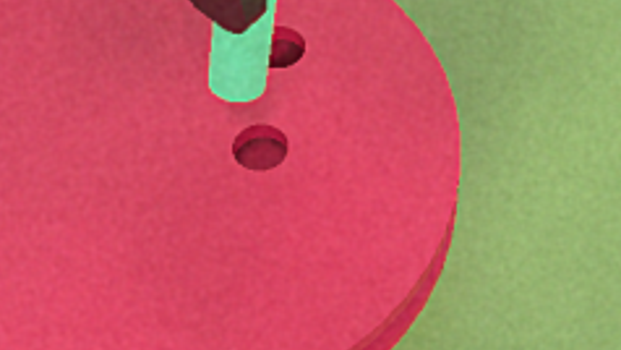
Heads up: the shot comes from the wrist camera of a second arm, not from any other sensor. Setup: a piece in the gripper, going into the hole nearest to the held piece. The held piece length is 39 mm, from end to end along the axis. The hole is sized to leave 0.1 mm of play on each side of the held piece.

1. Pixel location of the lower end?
[236, 86]

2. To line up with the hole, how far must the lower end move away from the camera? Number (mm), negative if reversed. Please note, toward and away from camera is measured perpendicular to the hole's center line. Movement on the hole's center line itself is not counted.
-3.2

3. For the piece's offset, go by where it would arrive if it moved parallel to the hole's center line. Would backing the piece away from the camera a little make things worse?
Yes

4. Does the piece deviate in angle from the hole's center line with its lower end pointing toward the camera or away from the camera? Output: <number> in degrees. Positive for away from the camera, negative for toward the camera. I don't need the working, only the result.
-10

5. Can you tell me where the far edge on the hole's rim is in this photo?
[257, 124]

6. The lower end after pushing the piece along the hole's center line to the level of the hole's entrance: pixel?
[242, 132]

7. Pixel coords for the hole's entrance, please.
[260, 147]

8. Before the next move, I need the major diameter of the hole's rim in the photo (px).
57

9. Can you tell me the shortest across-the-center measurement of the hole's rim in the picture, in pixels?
46

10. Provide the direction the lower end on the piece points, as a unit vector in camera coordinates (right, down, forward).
[-0.06, 0.76, 0.64]
